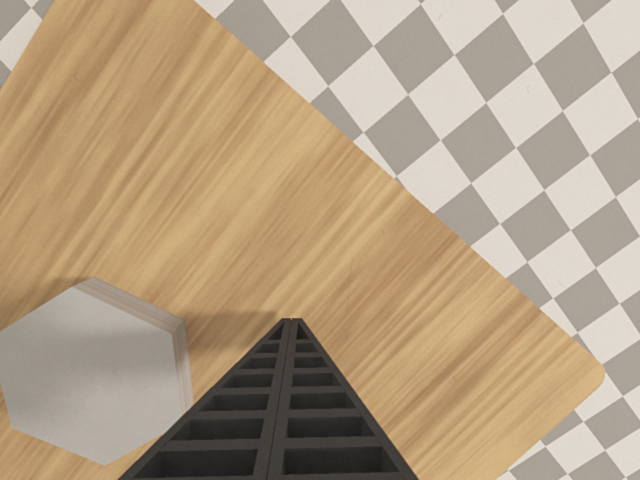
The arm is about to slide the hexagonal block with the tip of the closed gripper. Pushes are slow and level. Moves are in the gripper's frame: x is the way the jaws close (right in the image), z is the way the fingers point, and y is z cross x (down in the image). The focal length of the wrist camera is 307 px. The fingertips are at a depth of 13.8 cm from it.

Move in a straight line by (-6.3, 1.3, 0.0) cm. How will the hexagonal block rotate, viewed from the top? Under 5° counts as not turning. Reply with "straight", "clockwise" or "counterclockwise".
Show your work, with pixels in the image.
The push goes from (292, 336) to (154, 363).
In the image, it goes mostly left.
The center of mass is at (99, 372). Projected to the push's height, it's at (96, 375).
The push's line passes through the center of mass.
Pushing left, through the center of mass, slides it with almost no turn.
Answer: straight

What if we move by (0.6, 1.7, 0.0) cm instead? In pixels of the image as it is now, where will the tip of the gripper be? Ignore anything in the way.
(305, 369)
